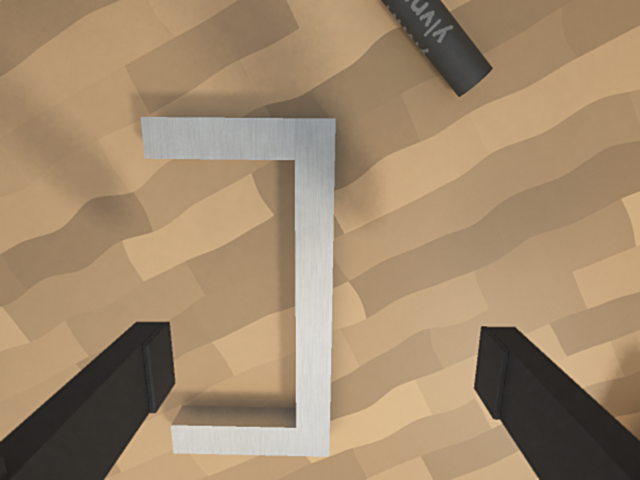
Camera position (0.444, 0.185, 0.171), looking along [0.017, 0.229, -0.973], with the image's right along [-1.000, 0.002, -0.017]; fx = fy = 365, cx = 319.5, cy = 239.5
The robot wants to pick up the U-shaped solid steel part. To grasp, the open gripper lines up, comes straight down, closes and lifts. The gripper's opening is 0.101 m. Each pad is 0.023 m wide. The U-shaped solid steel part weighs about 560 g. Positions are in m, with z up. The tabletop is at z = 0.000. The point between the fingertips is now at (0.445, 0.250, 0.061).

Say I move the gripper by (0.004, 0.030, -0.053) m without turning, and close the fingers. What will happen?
It's held firmly, and lifts cleanly.
